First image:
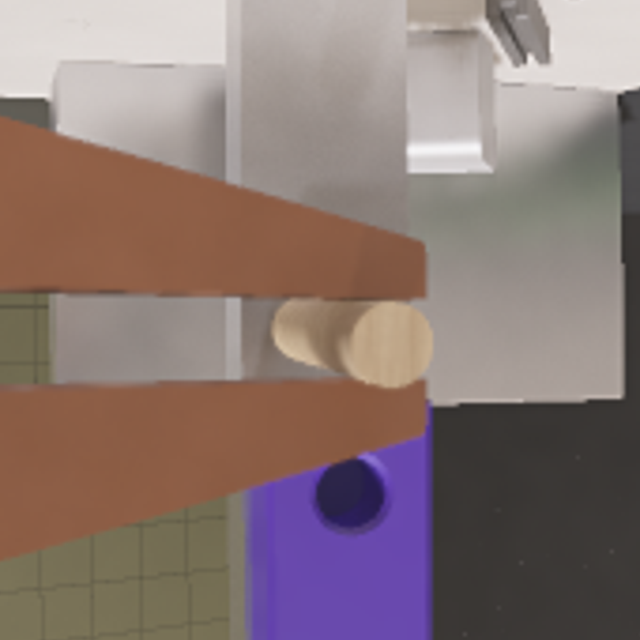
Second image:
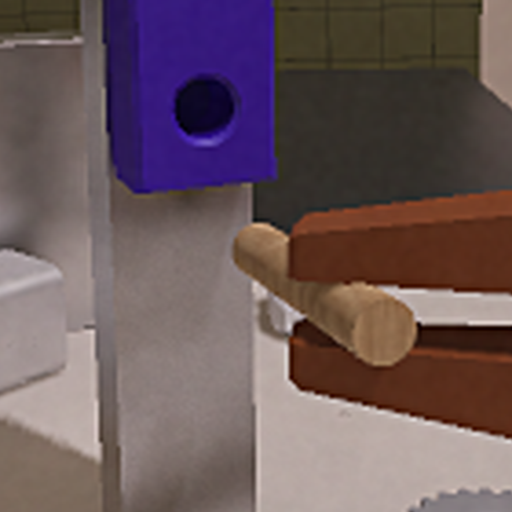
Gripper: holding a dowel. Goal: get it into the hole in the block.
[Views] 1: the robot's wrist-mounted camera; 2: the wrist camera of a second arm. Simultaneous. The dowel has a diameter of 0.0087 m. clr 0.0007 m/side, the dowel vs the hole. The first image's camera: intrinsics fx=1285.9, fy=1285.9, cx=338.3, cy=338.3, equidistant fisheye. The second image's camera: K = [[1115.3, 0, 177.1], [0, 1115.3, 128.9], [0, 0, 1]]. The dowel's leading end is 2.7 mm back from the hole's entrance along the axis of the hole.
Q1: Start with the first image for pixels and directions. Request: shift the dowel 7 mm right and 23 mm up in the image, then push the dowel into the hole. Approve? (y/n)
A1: No. That move goes the wrong way. Swing the dowel's back end 2.5° up in the image, pivoting on its tip. Move the dowel 7 mm right and 23 mm down in the image. Then push it straight in.
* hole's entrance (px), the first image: (352, 493)
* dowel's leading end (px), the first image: (304, 328)
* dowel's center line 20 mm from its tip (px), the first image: (337, 334)
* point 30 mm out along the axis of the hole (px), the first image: (412, 524)
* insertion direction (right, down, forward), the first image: [-0.22, 0.00, 0.97]
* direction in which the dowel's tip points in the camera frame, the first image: [-0.23, -0.05, 0.97]
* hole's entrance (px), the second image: (206, 109)
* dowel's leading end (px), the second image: (257, 249)
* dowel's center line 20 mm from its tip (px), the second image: (306, 281)
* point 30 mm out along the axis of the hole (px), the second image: (278, 144)
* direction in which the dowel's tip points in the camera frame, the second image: [-0.29, -0.13, 0.95]
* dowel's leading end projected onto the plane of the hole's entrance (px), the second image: (251, 244)
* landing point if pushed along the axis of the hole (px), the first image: (300, 328)
